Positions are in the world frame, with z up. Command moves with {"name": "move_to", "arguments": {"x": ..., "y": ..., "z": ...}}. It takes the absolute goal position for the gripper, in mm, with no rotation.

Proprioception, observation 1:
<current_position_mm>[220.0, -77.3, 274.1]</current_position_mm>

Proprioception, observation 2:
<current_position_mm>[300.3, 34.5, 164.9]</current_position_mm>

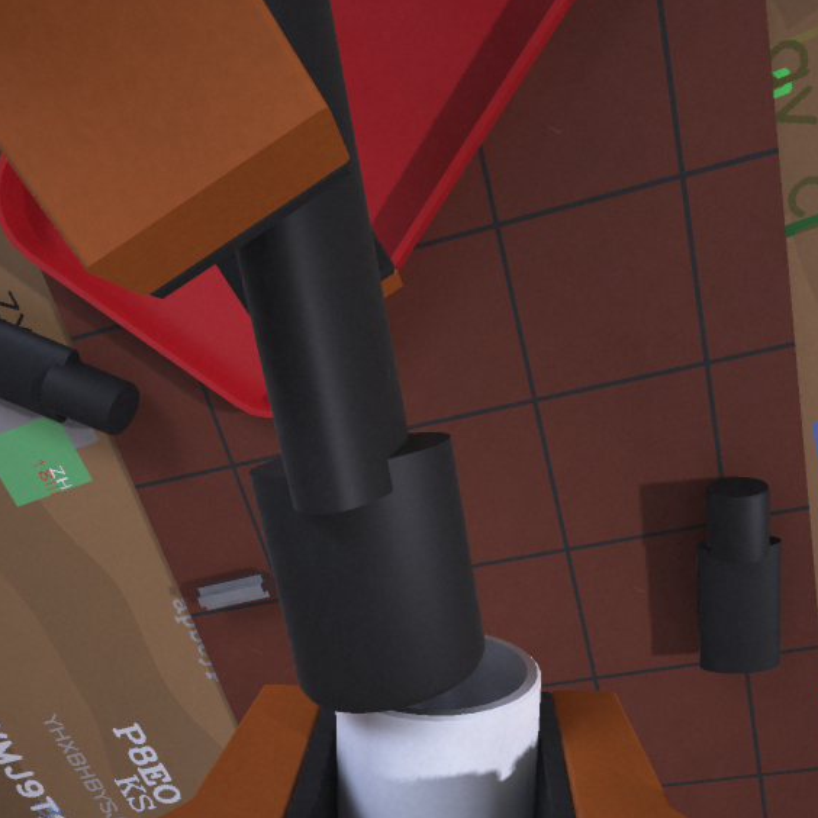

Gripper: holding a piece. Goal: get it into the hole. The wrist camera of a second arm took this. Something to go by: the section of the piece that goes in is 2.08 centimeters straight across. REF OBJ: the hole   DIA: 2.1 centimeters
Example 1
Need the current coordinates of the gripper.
[300.3, 34.5, 164.9]
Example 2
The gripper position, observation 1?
[220.0, -77.3, 274.1]
